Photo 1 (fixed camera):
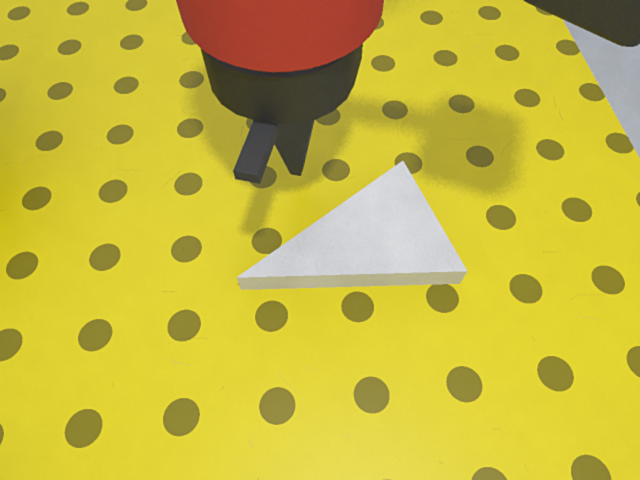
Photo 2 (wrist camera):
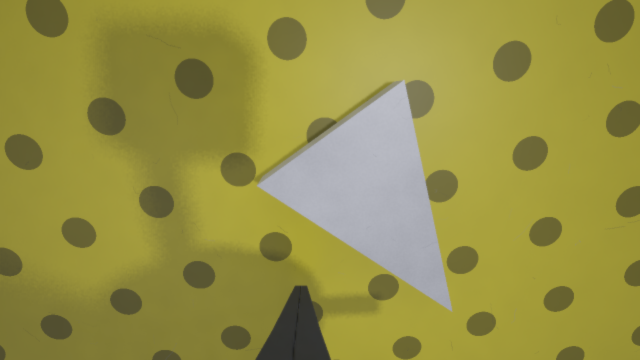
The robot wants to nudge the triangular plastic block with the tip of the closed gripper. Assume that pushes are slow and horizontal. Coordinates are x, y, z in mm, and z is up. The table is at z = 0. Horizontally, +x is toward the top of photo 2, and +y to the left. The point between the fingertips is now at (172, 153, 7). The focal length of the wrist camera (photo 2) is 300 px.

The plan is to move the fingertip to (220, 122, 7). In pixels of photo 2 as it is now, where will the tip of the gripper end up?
(369, 196)

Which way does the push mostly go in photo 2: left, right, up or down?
up

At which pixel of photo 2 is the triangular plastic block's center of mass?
(371, 196)

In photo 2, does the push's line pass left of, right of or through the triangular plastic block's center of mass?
Through it

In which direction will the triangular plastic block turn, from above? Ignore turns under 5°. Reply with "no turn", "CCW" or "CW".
no turn
